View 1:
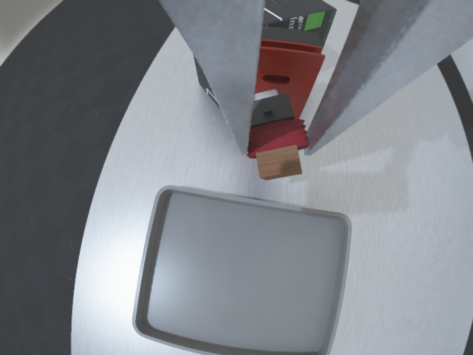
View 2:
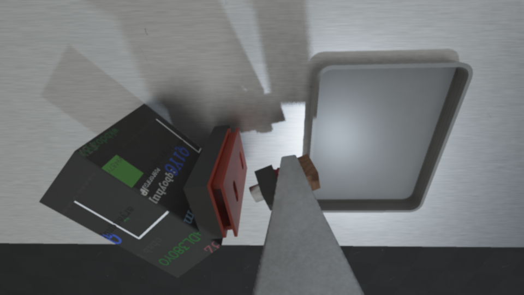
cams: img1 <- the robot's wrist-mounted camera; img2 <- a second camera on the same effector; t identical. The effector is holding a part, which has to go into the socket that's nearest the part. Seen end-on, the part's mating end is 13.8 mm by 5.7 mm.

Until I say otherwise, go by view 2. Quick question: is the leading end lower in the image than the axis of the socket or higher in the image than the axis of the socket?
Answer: Lower

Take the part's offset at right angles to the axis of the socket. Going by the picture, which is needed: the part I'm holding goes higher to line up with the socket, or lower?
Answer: higher

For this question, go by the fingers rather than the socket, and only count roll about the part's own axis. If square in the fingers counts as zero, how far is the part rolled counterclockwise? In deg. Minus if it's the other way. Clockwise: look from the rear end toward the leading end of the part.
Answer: 19

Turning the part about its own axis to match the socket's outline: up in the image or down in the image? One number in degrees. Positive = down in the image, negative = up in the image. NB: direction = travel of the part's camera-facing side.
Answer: -20

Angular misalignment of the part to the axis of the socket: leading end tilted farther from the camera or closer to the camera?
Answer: Closer

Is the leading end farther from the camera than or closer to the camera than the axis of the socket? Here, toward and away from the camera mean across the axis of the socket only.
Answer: Farther

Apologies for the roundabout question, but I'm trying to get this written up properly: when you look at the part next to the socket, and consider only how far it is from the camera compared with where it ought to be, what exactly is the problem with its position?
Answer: It's too far from the camera

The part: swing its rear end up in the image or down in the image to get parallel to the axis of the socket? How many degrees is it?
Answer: Down, 15 degrees

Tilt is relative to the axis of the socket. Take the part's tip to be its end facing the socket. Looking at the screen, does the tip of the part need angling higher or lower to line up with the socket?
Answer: Higher
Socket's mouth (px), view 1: (276, 79)
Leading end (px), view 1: (266, 93)
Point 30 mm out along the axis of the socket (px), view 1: (279, 129)
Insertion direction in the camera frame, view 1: [0.05, -0.95, 0.32]
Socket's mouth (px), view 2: (235, 191)
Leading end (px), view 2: (252, 195)
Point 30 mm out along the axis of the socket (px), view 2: (286, 186)
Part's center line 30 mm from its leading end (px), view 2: (298, 176)
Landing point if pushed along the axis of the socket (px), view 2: (237, 196)
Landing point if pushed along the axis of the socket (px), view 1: (266, 80)
